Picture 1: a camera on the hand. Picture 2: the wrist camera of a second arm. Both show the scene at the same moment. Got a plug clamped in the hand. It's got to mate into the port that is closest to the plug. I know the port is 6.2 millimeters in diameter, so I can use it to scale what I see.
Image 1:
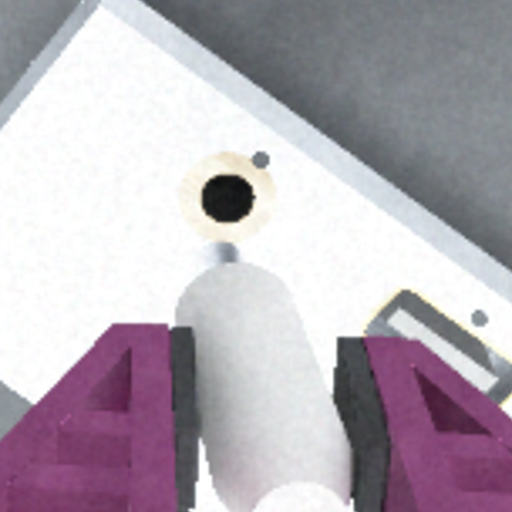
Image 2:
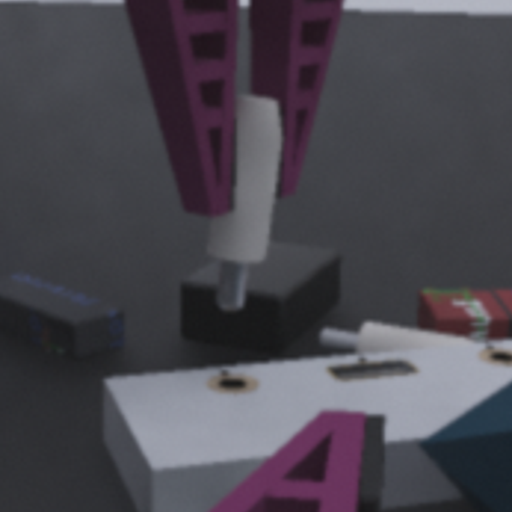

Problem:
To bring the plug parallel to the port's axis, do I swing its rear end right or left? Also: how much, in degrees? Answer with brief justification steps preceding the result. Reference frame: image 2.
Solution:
Tip at [228, 306]
30 mm back along its center line: [248, 161]
If it were straight, that would be at [231, 161]
The difference has a component of 17.0 px right
At about 5.09 px/mm, that's 17.0 / 5.09 = 3.3 mm
Its rear end leans asin(3.3 / 30) = 6° that way, so its tip points left
So: left, 6 deg

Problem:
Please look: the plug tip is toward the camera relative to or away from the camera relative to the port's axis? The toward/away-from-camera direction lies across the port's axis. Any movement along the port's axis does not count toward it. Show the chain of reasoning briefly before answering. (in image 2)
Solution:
Image 2: tip at [228, 306], port at [232, 383]
Image 1: tip at [217, 261], port at [227, 198]
Let g be the gap along the axis, d the offset away from image 2's camera, and s the offset to the right in image 2
s ≈ -1.2 mm
In image 2 it looks 15.3 mm out along the axis: 0.93 g + 0.37 d = 15.3
In image 1 it looks -1.8 mm across the axis (right is positive): 0.88 d + 0.47 s = -1.8
Solving: g = 17.0 mm, d = -1.4 mm
So: toward

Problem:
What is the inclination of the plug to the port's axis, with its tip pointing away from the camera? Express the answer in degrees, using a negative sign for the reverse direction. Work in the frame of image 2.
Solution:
-3
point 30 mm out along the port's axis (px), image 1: [243, 321]
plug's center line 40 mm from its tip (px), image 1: [293, 504]
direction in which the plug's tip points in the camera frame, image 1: [-0.01, -0.35, 0.94]
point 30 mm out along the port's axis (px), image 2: [236, 243]
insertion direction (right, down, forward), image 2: [-0.03, 0.97, 0.23]
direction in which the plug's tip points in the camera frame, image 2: [-0.14, 0.97, 0.17]
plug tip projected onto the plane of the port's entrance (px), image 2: [226, 386]
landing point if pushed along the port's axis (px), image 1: [211, 196]

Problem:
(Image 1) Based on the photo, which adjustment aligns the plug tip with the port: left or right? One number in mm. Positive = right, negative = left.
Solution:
+1.8

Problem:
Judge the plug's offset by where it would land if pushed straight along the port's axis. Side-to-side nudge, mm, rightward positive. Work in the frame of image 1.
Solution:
1.8 mm
